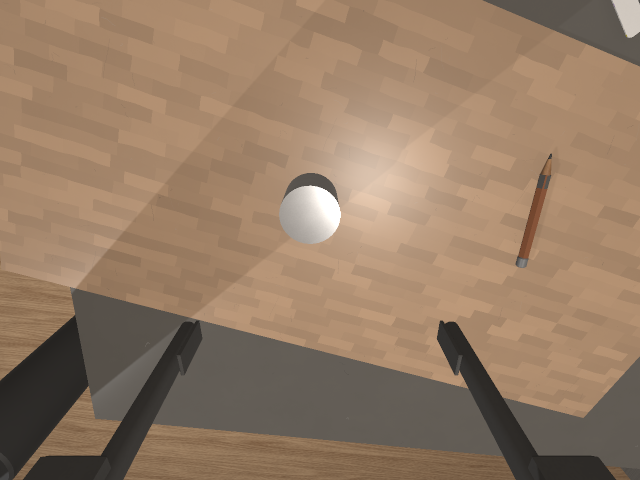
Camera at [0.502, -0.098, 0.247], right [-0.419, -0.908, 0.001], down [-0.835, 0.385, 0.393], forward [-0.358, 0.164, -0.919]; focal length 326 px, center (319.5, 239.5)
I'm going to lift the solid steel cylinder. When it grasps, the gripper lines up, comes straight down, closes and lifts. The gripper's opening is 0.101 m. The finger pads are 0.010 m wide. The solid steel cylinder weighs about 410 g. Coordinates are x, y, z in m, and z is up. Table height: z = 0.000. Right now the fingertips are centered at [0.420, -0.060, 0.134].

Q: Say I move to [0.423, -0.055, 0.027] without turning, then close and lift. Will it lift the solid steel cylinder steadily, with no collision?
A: No

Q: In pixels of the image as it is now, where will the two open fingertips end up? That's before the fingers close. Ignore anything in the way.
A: [242, 234] and [381, 234]

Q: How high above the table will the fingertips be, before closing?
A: 0.027 m
